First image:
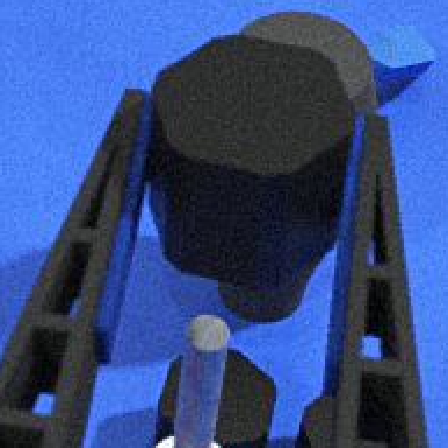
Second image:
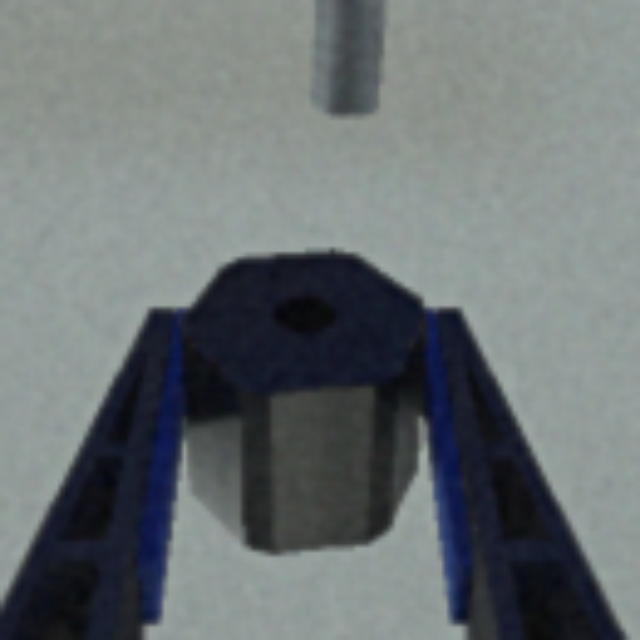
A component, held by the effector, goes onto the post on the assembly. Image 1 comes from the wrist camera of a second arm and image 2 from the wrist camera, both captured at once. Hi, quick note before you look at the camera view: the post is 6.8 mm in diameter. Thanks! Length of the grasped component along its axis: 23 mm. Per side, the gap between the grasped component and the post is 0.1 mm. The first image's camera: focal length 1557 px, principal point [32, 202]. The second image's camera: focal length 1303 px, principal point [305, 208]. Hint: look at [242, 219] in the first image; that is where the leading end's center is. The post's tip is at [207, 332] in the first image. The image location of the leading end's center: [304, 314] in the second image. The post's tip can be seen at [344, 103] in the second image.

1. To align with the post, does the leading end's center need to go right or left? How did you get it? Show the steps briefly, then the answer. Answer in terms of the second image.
Leading end at [304, 314], post at [344, 103]
Gap along the axis ≈ 26.2 mm
Pushed straight on, it lands at [317, 93]
Its miss has a component of 27.1 px left
Scale that way ≈ 10.04 px/mm
Offset = 27.1 / 10.04 = 2.7 mm
=> Right
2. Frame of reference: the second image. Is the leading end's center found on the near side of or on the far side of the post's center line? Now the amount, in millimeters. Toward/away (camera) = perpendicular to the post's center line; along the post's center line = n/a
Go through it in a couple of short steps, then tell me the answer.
The second image: leading end at [304, 314], post at [344, 103]
The first image: leading end at [242, 219], post at [207, 332]
Let g be the gap along the axis, d the offset away from the second image's camera, and s the offset to the right in the second image
s ≈ -2.7 mm
In the second image it looks 23.2 mm out along the axis: 0.92 g - 0.4 d = 23.2
In the first image it looks 16.7 mm out along the axis: 0.58 g + 0.82 d - 0.02 s = 16.7
Solving: g = 26.0 mm, d = 1.9 mm
=> Far side, 1.9 mm
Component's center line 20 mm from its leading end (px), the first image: [251, 117]
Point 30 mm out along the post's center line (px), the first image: [224, 210]
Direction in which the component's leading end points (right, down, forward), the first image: [0.04, 0.69, 0.73]
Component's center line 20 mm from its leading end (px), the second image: [303, 452]
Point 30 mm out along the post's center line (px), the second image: [326, 355]
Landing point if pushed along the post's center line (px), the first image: [226, 324]
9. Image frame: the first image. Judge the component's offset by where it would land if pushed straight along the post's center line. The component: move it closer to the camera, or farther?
Closer
